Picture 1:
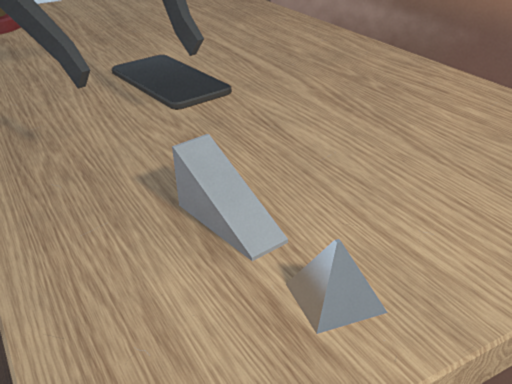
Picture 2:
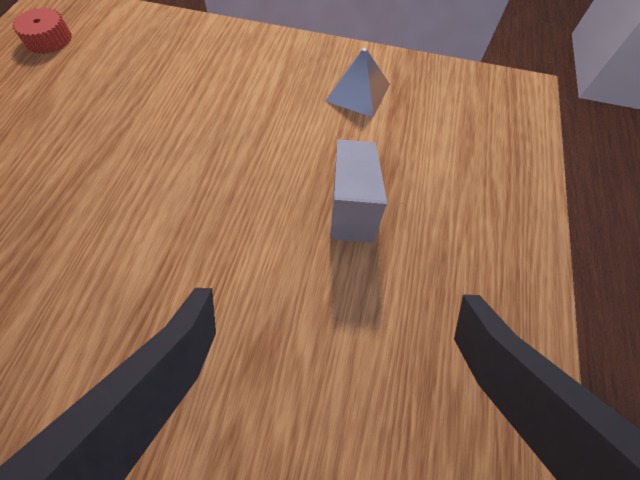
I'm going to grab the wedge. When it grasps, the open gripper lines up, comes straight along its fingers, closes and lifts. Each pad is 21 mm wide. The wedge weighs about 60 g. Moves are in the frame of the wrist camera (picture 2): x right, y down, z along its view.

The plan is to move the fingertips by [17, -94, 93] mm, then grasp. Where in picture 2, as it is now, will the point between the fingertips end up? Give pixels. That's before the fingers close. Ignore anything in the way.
[357, 137]

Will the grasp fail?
Yes

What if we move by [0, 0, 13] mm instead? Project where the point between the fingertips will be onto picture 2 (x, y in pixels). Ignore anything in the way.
[335, 308]

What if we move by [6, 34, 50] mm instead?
[343, 361]
